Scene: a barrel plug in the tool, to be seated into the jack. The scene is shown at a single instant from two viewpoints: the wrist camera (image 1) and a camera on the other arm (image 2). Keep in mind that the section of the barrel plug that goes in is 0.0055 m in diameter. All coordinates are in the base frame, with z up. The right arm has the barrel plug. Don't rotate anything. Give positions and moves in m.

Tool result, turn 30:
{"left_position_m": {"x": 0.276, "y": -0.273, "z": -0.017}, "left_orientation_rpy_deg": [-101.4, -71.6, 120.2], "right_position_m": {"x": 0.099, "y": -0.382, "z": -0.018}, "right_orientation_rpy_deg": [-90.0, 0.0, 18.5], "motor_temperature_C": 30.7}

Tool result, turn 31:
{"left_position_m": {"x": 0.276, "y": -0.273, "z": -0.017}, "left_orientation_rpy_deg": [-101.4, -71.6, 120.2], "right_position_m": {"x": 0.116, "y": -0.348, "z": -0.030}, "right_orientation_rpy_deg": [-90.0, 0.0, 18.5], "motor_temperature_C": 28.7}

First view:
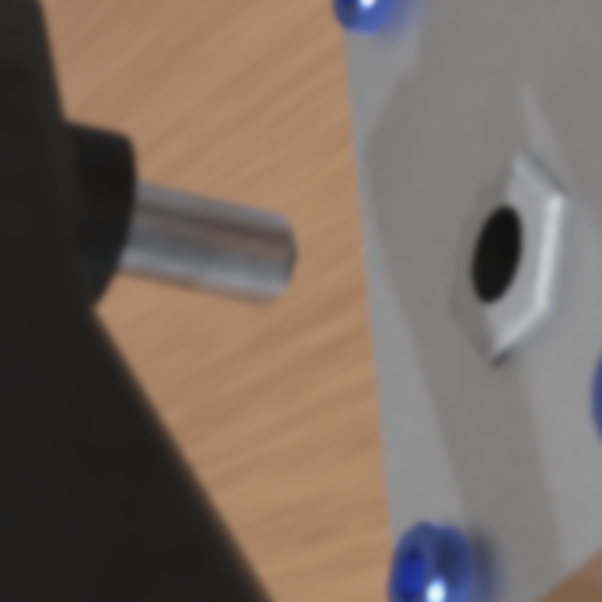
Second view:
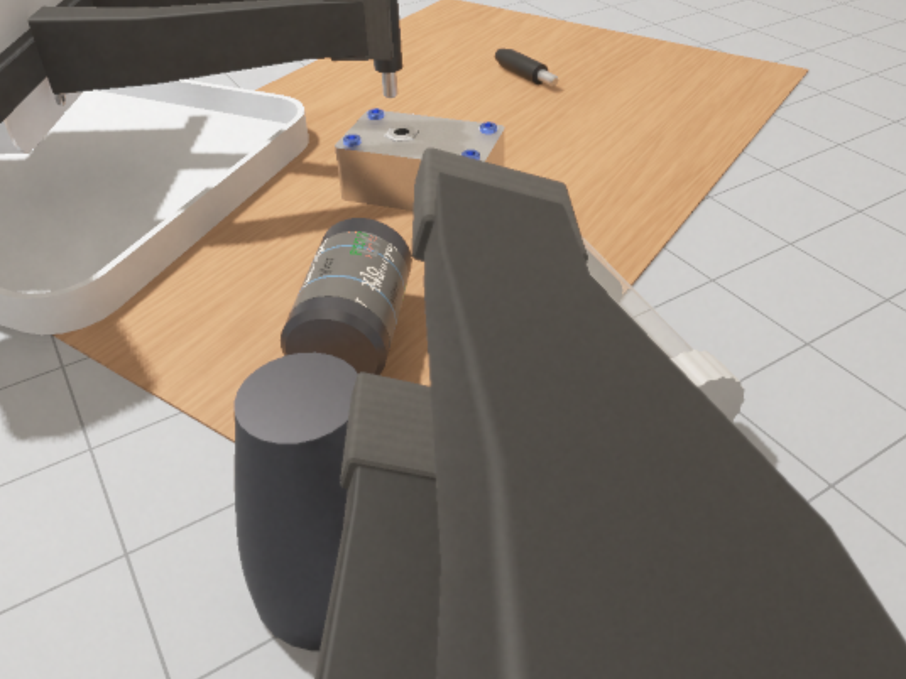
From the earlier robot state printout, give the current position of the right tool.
{"x": 0.116, "y": -0.348, "z": -0.030}
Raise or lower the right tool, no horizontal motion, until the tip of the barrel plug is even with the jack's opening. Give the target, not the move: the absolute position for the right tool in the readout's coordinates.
{"x": 0.116, "y": -0.348, "z": -0.044}
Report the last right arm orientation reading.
[-90.0, 0.0, 18.5]
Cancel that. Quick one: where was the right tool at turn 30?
{"x": 0.099, "y": -0.382, "z": -0.018}
